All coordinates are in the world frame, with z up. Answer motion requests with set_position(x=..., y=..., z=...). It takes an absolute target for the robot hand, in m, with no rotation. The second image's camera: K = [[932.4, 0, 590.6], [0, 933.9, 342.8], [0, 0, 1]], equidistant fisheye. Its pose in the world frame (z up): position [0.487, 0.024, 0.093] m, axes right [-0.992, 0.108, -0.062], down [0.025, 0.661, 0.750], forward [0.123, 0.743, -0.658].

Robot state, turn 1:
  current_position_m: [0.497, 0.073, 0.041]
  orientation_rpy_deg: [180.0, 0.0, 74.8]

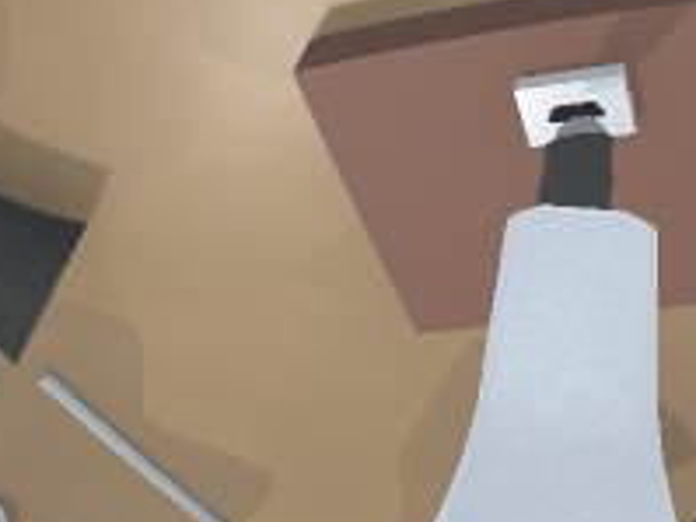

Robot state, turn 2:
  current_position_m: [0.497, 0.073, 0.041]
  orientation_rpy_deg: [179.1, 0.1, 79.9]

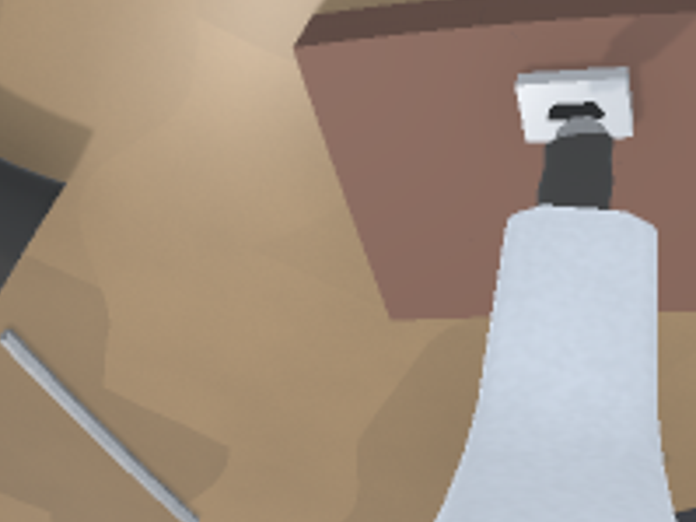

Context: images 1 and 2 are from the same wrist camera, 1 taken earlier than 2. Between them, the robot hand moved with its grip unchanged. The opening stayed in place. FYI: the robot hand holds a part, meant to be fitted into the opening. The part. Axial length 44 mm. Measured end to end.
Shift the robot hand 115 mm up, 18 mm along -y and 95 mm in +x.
set_position(x=0.592, y=0.055, z=0.156)
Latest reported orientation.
[179.1, 0.1, 79.9]
